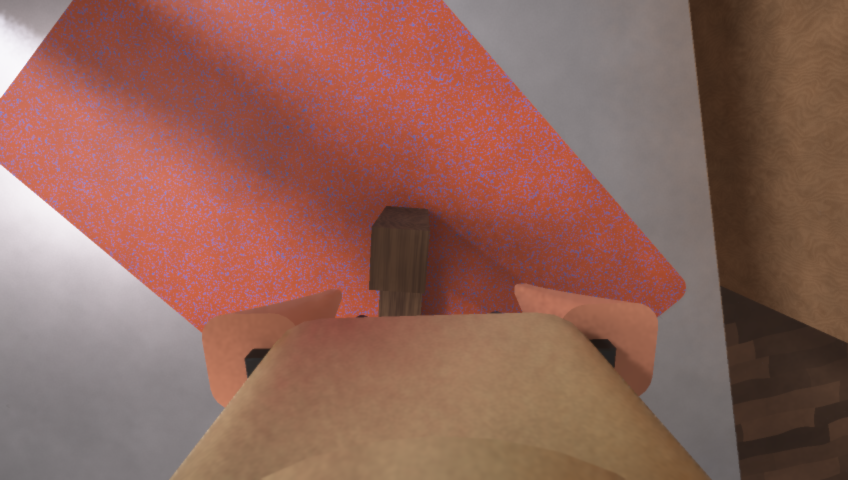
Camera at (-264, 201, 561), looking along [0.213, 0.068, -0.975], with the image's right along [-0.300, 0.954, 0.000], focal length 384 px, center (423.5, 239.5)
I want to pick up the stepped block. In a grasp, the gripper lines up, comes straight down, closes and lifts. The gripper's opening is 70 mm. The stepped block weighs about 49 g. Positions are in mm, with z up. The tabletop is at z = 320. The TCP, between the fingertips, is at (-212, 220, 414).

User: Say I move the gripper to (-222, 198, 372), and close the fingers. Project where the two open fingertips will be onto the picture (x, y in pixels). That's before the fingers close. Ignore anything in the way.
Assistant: (322, 233) and (461, 228)

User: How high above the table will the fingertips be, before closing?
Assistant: 52 mm

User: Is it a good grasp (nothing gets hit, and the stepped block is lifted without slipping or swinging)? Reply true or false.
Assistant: true

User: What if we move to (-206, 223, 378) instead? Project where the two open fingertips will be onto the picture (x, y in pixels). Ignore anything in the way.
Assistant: (360, 280) and (500, 276)

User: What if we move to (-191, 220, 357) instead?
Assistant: (353, 291) and (478, 287)

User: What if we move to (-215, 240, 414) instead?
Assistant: (391, 301) and (563, 296)

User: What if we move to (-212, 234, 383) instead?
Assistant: (383, 280) and (527, 276)

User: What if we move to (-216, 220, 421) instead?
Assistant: (340, 291) and (522, 285)

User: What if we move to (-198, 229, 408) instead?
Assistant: (356, 324) and (519, 319)

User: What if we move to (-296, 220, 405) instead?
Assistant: (403, 86) and (587, 80)

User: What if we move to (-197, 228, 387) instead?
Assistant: (361, 306) and (505, 302)
